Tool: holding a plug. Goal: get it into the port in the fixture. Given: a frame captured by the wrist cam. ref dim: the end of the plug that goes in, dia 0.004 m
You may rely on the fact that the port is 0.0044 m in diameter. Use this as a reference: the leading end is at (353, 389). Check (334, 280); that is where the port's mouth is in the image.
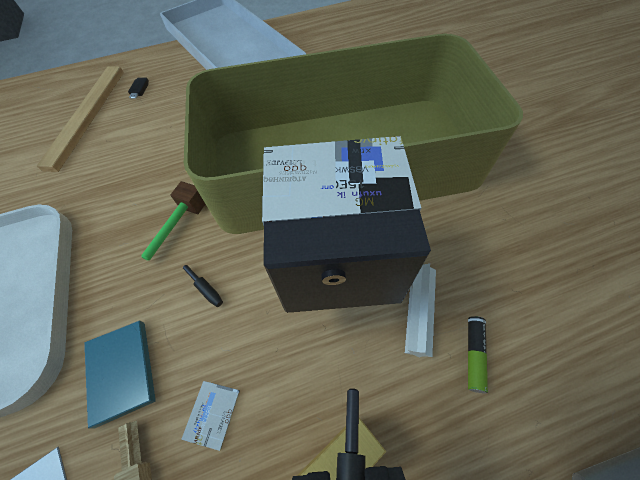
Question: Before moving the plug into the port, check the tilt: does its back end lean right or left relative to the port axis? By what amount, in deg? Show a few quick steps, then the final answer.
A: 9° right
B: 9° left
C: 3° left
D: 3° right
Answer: Leading end at (353, 389)
20 mm back along its center line: (351, 462)
If it were straight, that would be at (361, 462)
The difference has a component of 10.2 px left
At about 3.35 px/mm, that's 10.2 / 3.35 = 3.0 mm
Its back end leans asin(3.0 / 20) = 9° that way, so its leading end points right
=> B
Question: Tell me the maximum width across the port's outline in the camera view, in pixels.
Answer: 11 px
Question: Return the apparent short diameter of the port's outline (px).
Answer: 4 px
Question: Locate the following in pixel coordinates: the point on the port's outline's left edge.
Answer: (328, 280)
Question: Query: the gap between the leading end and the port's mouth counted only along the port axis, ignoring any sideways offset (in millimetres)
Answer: 40.6 mm
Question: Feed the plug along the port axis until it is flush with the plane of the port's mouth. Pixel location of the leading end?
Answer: (340, 277)
